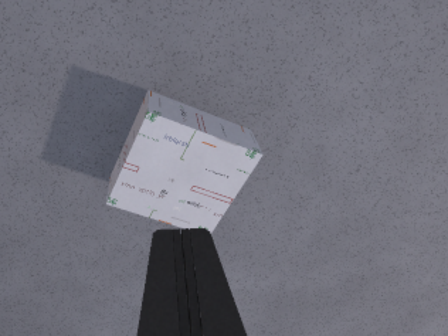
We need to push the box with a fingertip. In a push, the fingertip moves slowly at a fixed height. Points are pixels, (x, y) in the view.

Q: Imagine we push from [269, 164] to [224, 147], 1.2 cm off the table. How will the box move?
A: It slides, and turns counterclockwise by about 15° (seen from above).

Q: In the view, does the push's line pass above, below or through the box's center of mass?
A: Above it

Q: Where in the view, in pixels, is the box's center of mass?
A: [180, 166]
